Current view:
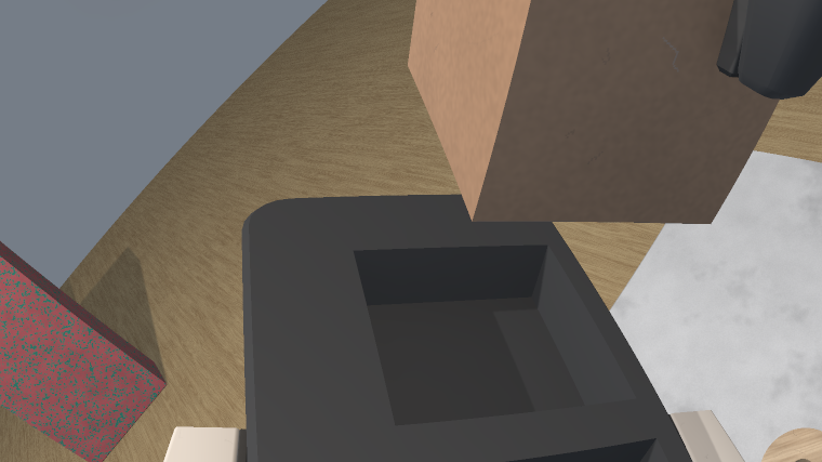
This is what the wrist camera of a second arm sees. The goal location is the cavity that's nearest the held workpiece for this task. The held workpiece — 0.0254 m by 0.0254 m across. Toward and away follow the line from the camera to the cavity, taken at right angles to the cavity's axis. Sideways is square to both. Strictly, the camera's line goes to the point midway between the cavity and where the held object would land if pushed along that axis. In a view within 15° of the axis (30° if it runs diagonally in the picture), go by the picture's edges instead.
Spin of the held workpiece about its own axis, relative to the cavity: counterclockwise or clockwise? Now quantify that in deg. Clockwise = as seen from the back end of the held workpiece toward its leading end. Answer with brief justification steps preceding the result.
Across its leading end, its midline runs from [442, 137] to [645, 147]
Matched to the cavity, that would run from [442, 137] to [644, 147]
So it's rolled about 1° clockwise
Final answer: Clockwise, 1°
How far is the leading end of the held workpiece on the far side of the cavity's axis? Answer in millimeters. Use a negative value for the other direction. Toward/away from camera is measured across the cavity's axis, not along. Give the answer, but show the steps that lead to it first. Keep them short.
Leading end at [552, 141], cavity at [487, 318]
Gap along the axis ≈ 20.5 mm
Pushed straight in, it lands at [510, 294]
Its miss has a component of 30.0 px away from the camera
Scale that way ≈ 5.42 px/mm
Offset = 30.0 / 5.42 = 5.5 mm
Final answer: 5.5
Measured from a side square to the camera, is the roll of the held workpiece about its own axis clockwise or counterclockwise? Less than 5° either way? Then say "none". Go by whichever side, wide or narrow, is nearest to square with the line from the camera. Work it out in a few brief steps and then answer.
Across its leading end, its midline runs from [442, 137] to [645, 147]
Square to the camera, that would run from [444, 102] to [658, 185]
So it's rolled about 33° counterclockwise
Final answer: Counterclockwise
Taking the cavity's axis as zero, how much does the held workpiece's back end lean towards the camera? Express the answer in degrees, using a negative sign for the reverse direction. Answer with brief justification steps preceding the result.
If it were straight, the held workpiece would be seen about 67° from end-on
It's seen about 59° from end-on
Its back end leans 67 - 59 = 8° towards the camera, so its leading end points away from the camera
Final answer: 8
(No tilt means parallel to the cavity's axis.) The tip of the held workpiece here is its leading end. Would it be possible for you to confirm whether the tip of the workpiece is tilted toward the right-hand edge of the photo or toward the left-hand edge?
It is tilted toward the left-hand edge.
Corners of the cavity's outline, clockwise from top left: [353, 250], [548, 244], [636, 398], [395, 425]
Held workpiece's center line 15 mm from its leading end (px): [594, 8]
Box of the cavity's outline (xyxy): [353, 244, 636, 425]
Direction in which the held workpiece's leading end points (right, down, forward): [-0.02, 0.62, 0.78]
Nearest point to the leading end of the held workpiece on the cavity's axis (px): [529, 158]
